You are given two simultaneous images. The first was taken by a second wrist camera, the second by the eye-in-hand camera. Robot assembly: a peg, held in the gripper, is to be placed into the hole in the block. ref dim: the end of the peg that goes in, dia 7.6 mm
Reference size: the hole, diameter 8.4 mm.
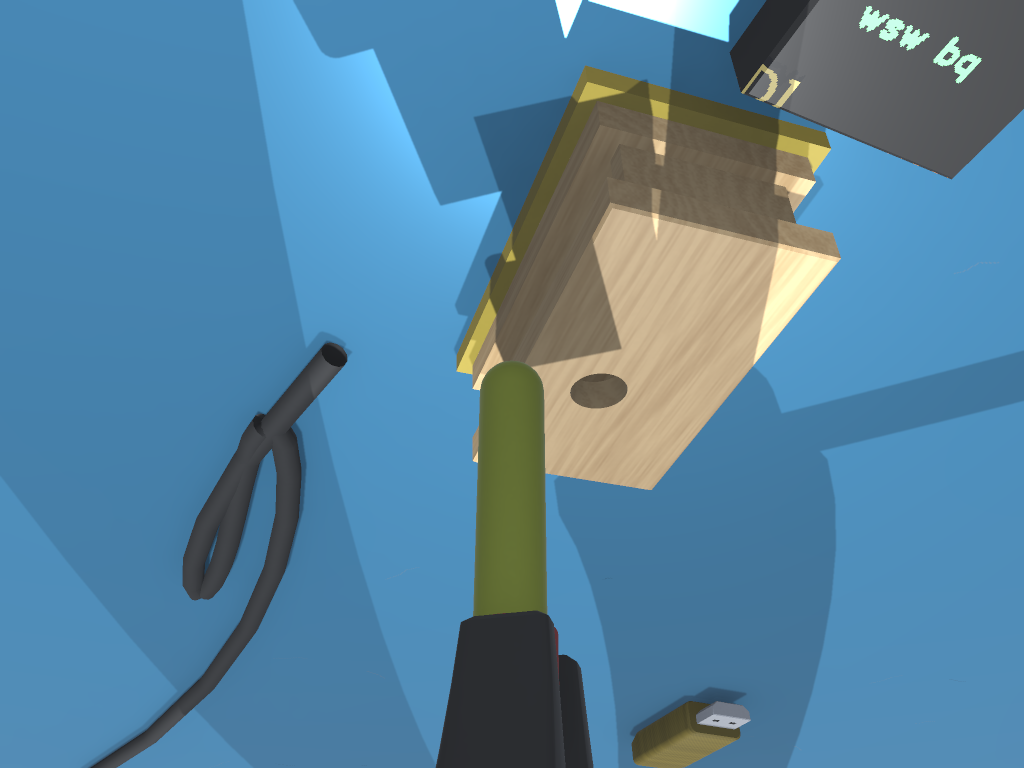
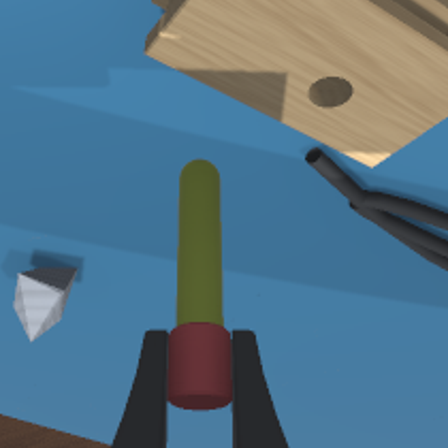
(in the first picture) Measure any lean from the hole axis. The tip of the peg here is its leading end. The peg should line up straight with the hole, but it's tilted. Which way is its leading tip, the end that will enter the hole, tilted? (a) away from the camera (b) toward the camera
b
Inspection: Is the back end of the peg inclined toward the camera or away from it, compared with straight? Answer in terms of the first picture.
The back end is inclined 3.3° away from the camera.
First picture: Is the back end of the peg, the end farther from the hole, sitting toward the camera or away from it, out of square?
Away from it
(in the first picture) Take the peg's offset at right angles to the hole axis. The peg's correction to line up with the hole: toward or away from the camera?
Away
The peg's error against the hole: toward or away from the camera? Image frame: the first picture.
Toward
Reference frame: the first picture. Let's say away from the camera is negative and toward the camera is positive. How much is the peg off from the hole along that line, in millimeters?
+22 mm
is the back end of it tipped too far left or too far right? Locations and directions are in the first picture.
left
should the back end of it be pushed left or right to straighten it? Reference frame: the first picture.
right
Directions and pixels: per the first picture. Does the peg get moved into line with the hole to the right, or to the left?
right
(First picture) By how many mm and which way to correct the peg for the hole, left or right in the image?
11 mm right
